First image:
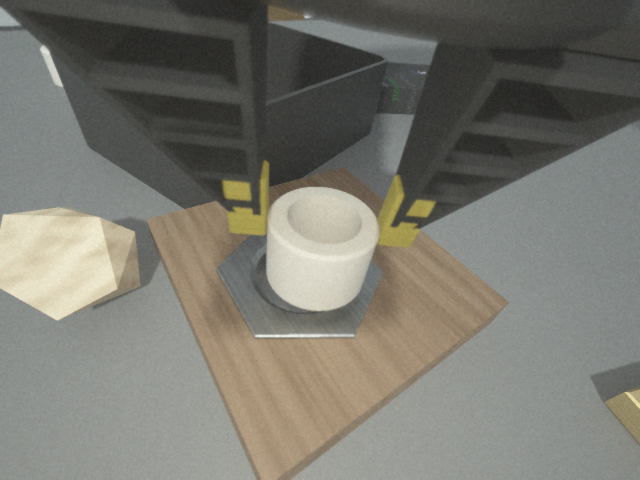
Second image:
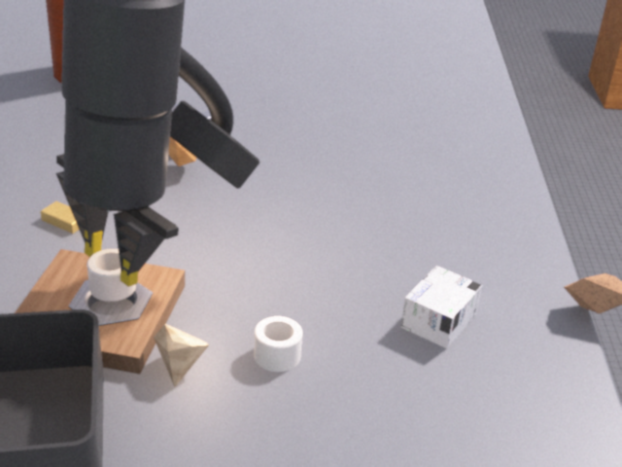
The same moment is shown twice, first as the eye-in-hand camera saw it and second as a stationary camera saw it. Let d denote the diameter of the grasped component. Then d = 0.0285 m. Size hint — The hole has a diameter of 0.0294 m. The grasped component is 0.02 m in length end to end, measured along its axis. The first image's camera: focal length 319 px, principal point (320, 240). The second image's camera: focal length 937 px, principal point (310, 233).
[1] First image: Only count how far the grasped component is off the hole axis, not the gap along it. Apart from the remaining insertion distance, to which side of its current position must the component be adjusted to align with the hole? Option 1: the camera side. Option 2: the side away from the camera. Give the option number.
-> 2
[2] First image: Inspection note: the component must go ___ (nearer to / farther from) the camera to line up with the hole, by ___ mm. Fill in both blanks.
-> Farther from, 3.7 mm
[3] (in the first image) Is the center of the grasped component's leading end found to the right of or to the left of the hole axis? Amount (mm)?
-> right, 3.8 mm
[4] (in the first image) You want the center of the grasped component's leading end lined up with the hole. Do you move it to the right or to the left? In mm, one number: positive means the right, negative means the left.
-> -3.8
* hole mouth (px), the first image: (302, 269)
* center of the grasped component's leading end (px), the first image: (315, 269)
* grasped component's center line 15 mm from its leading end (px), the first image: (322, 231)
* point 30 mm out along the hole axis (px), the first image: (312, 190)
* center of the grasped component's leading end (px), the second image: (112, 287)
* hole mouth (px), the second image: (111, 298)
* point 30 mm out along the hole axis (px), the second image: (108, 260)
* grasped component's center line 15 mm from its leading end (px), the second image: (111, 267)
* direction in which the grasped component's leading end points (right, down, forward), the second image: [-0.05, 0.82, 0.57]
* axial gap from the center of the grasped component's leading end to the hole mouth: 5.1 mm
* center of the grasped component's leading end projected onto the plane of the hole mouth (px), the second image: (113, 293)
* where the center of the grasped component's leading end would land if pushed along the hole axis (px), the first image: (313, 280)
